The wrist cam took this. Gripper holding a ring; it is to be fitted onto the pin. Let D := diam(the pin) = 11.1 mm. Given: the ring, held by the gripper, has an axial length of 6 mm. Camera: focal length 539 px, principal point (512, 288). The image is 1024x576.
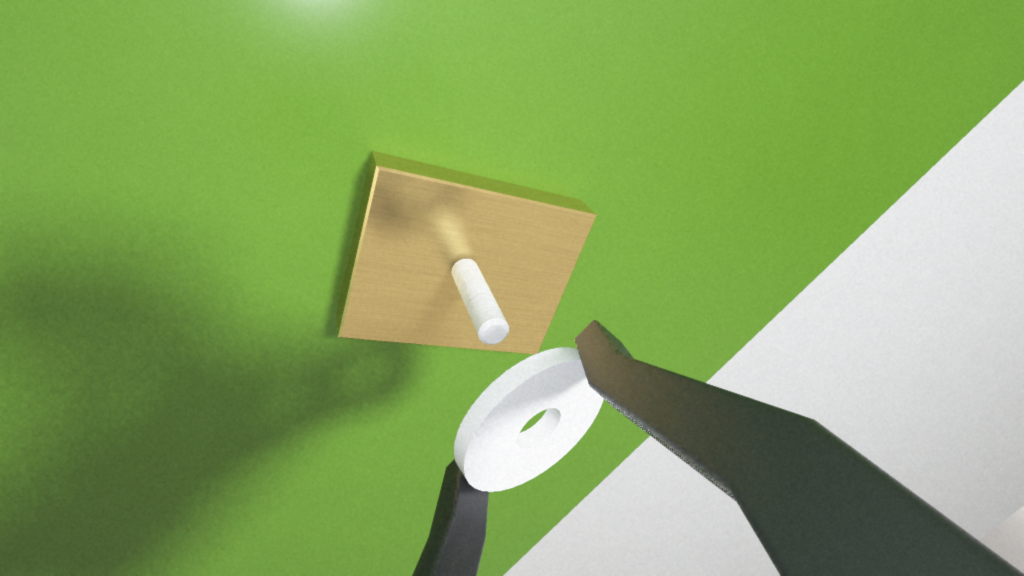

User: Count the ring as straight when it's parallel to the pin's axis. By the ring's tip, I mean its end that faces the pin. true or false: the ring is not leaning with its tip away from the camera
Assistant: true
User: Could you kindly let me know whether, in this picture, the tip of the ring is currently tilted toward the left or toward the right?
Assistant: The tip is tilted toward the left.
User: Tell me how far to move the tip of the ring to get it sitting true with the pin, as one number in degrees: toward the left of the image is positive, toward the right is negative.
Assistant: -13°
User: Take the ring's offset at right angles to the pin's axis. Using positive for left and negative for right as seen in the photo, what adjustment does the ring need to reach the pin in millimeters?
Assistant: -1 mm
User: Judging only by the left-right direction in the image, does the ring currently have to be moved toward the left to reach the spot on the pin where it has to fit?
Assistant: No
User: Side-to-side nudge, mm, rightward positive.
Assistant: 1 mm
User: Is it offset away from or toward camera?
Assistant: Toward
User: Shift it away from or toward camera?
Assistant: Away
